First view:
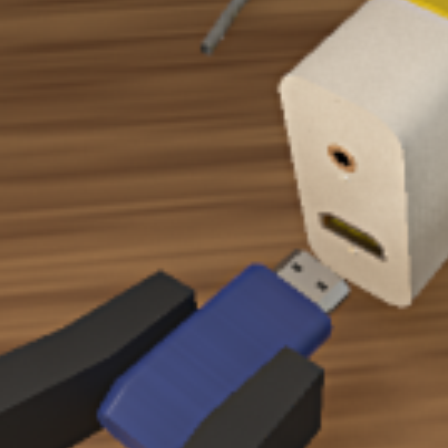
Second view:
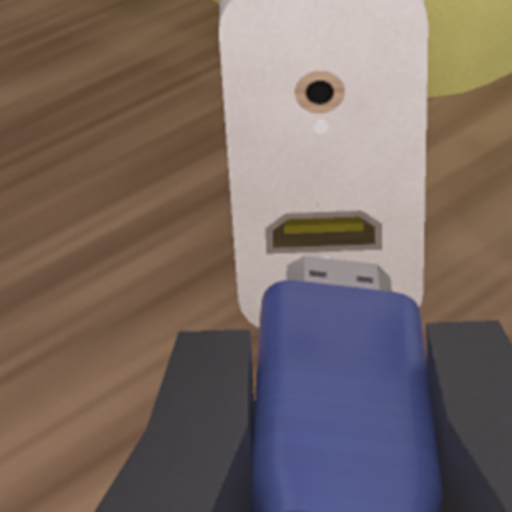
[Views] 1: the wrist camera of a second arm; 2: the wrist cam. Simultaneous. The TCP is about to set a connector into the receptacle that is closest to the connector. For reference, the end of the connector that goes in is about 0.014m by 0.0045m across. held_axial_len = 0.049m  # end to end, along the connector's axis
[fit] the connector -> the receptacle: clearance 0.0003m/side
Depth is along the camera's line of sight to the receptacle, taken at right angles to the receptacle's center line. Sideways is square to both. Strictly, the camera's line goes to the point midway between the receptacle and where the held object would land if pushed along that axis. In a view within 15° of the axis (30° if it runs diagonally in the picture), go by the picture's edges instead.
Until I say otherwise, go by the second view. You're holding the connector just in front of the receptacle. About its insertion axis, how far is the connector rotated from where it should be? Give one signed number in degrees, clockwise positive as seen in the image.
+9.1°
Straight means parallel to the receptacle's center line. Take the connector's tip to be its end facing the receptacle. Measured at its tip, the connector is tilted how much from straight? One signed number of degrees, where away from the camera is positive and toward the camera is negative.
+6.0°
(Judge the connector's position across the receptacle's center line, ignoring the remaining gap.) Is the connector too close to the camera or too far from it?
Too close
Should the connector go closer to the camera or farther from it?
Farther
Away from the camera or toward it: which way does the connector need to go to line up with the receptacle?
away
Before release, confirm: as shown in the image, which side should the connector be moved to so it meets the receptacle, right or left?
Left
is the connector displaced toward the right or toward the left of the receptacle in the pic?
toward the right
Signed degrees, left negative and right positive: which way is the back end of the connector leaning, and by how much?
-1.6°
